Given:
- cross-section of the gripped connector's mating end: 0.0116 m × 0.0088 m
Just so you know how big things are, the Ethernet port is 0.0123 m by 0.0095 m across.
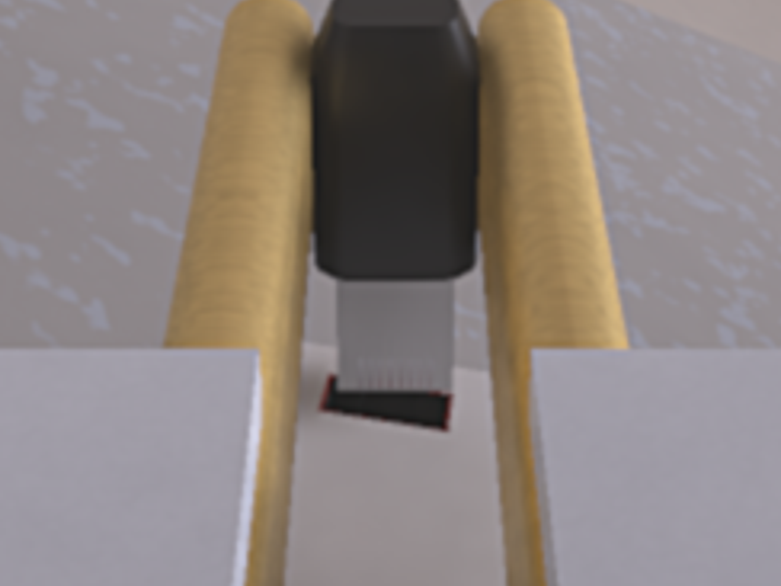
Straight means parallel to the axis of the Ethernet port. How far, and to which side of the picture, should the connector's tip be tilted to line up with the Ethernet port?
6° to the left
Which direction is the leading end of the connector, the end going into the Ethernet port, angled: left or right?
right
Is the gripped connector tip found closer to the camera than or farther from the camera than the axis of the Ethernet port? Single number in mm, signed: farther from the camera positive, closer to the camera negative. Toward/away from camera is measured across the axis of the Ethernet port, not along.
2.4
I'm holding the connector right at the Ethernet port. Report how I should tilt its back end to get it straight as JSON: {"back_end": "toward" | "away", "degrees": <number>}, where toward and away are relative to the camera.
{"back_end": "away", "degrees": 9}
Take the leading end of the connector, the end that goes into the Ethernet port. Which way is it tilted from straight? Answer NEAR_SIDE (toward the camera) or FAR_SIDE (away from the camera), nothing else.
FAR_SIDE
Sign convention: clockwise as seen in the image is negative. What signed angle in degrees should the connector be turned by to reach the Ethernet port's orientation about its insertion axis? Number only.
-6
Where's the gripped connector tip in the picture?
(395, 371)
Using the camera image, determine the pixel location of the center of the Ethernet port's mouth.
(387, 402)
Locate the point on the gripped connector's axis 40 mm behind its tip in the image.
(395, 13)
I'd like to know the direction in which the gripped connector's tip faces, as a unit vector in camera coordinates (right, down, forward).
[0.00, 0.94, 0.34]
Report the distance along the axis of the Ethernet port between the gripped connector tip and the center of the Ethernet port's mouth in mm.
2.2 mm
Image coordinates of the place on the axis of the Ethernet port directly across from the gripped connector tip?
(389, 382)
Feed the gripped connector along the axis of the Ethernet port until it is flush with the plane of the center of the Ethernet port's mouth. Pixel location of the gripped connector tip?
(392, 391)
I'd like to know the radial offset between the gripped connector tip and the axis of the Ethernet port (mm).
2.5 mm
